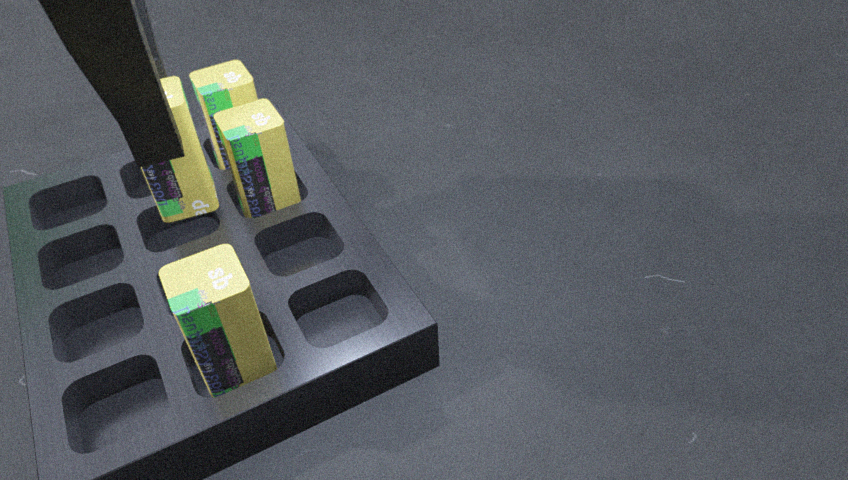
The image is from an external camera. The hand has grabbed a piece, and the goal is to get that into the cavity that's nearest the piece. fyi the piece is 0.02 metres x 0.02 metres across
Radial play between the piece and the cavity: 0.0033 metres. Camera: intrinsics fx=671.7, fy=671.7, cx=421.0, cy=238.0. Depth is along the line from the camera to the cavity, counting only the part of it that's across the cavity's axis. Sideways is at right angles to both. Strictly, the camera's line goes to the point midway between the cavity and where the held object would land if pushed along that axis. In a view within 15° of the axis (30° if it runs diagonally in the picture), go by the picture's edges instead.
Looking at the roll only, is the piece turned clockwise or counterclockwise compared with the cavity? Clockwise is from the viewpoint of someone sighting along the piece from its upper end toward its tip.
Clockwise

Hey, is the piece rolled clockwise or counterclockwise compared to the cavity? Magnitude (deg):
Clockwise, 8 degrees

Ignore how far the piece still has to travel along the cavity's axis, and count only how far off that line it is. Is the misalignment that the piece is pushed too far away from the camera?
Yes

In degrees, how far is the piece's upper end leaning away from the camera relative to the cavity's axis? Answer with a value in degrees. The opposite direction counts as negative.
0

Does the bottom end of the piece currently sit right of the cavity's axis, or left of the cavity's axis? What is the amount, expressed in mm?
Right, 6.2 mm

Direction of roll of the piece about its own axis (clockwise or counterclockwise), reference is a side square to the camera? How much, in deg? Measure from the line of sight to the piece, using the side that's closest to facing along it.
Clockwise, 6 degrees
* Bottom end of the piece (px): (188, 200)
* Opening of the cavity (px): (177, 221)
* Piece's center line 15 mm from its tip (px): (176, 167)
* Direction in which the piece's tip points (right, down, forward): [0.05, 0.73, 0.68]

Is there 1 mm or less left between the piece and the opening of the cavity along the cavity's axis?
No
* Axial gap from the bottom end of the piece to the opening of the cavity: 2.7 mm
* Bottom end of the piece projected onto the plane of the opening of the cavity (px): (190, 205)
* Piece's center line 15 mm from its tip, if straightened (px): (176, 167)
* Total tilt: 0 degrees
